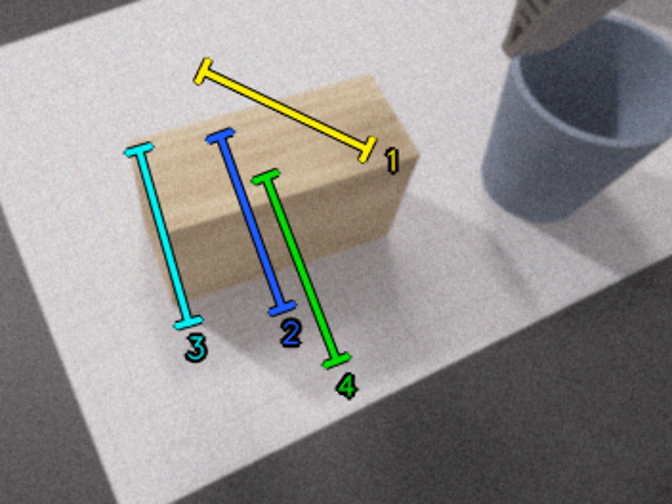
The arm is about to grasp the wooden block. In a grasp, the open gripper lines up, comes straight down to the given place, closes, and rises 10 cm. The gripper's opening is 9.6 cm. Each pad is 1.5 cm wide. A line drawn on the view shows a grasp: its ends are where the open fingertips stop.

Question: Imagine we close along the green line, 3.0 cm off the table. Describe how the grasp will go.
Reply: A finger hits the wooden block on the way in.
